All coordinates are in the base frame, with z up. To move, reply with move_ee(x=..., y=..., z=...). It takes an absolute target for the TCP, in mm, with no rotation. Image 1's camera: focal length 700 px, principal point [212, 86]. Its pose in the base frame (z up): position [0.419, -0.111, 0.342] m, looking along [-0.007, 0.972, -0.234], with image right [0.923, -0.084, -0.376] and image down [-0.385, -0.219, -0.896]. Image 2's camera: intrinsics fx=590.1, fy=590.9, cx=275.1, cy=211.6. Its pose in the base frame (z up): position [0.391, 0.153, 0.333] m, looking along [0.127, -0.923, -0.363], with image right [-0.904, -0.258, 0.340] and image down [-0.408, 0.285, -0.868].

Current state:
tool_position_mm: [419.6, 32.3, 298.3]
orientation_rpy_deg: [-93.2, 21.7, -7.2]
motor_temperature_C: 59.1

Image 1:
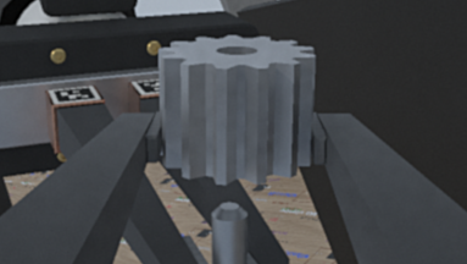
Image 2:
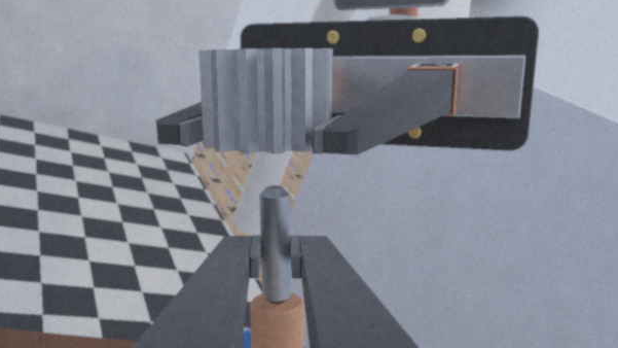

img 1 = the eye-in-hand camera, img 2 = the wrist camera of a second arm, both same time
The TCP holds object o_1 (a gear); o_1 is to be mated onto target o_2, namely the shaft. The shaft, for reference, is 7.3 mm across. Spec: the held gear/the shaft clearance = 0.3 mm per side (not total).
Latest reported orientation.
[-93.2, 21.7, -7.2]

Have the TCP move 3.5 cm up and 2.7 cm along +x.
move_ee(x=446.6, y=32.3, z=333.3)
